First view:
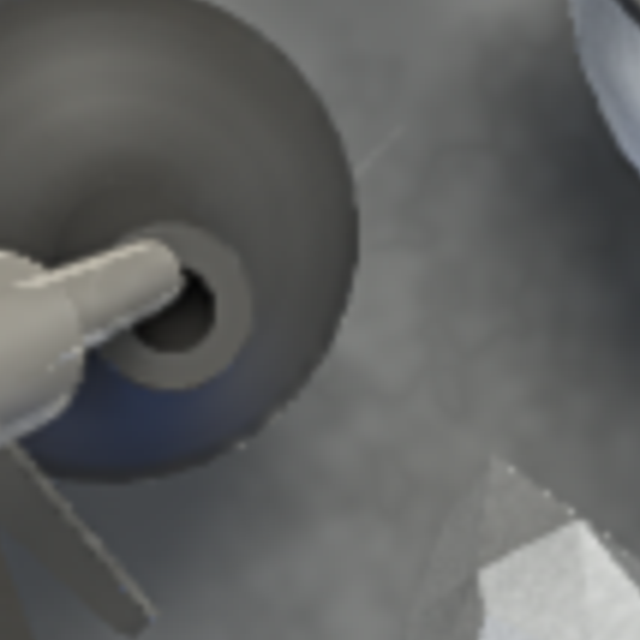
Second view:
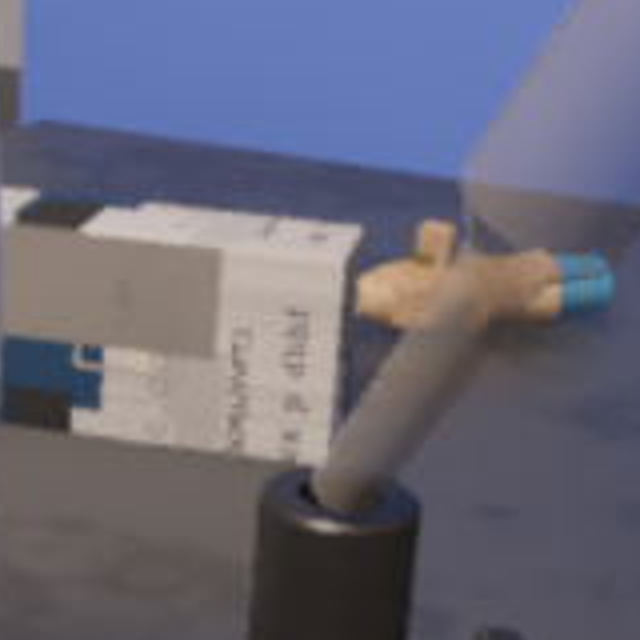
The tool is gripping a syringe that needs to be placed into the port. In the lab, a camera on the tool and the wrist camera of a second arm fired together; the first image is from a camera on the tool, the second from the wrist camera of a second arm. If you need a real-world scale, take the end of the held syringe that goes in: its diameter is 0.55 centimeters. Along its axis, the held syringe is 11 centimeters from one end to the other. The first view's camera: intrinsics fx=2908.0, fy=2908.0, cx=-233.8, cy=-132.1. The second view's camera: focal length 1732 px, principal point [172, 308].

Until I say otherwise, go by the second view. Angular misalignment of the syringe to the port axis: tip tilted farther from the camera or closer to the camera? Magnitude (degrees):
15° farther

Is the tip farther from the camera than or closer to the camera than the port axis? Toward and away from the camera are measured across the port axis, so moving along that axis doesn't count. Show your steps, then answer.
The second view: tip at [340, 494], port at [340, 494]
The first view: tip at [149, 274], port at [171, 309]
Let g be the gap along the axis, d the offset away from the second view's camera, and s the offset to the right in the second view
s ≈ 0.0 mm
In the second view it looks 0.0 mm out along the axis: 0.93 g + 0.37 d = 0.0
In the first view it looks -2.6 mm out along the axis: 0.21 g + 0.97 d - 0.13 s = -2.6
Solving: g = 1.2 mm, d = -2.9 mm
So: Closer

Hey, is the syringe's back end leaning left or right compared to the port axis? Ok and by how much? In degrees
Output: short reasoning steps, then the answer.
Tip at [340, 494]
30 mm back along its center line: [590, 144]
If it were straight, that would be at [381, 48]
The difference has a component of 210.5 px right
At about 16.73 px/mm, that's 210.5 / 16.73 = 12.6 mm
Its back end leans asin(12.6 / 30) = 25° that way, so its tip points left
So: 25° right

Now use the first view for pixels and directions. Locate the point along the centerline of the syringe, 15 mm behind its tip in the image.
[60, 314]

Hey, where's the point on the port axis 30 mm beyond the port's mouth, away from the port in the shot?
[246, 396]

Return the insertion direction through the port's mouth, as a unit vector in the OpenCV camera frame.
[0.00, -0.01, 1.00]

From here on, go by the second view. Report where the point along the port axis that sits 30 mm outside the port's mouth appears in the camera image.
[380, 61]

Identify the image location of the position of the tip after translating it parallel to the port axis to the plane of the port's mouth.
[338, 510]

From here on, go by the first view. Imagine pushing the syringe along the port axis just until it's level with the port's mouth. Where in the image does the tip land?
[147, 271]

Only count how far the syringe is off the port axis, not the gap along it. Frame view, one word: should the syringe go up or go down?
down

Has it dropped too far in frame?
No
